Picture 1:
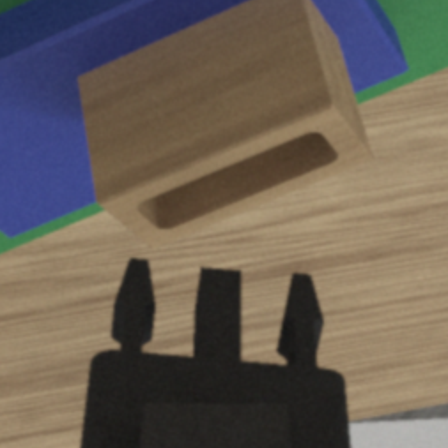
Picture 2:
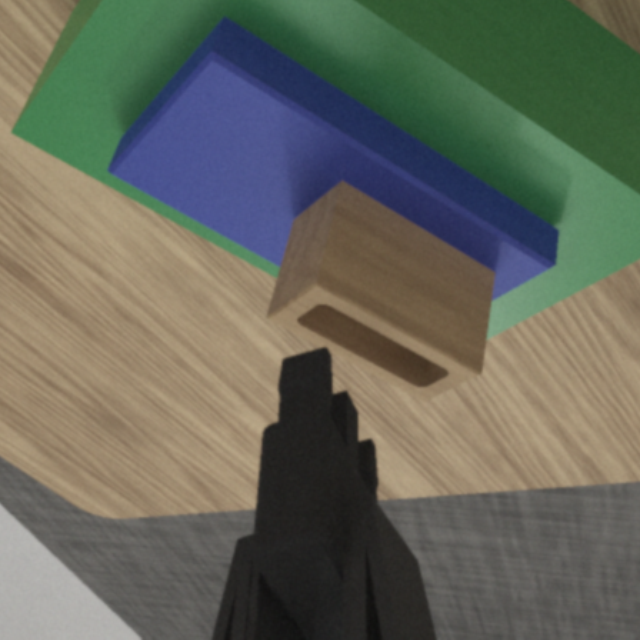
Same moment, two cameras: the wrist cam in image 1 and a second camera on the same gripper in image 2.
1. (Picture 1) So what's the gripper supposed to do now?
Swing the held part's back end 8° to the right and 19° further from the camera, pivoting on its tip. Roll it 34° anticlockwise, as seen from its back end. Move the held part 5.4 mm to the right and 1.9 mm nearer to the camera. Then push it straight in.
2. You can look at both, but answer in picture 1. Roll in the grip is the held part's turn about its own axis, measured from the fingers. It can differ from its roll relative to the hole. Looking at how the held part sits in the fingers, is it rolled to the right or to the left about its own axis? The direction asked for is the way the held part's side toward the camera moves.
right
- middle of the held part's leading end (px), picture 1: [217, 287]
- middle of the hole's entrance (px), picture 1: [237, 182]
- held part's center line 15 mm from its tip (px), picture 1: [216, 374]
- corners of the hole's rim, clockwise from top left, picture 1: [131, 206], [317, 128], [342, 159], [162, 232]
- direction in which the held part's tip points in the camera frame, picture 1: [0.00, -0.58, 0.81]
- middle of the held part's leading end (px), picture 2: [330, 405]
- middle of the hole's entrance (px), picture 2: [374, 347]
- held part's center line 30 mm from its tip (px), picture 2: [327, 557]
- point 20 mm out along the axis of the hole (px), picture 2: [352, 453]
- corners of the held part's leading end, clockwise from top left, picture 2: [281, 358], [326, 345], [376, 448], [333, 459]
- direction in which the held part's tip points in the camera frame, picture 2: [0.00, -0.58, 0.81]
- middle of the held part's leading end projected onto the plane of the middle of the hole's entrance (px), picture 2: [346, 332]
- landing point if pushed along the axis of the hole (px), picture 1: [199, 198]
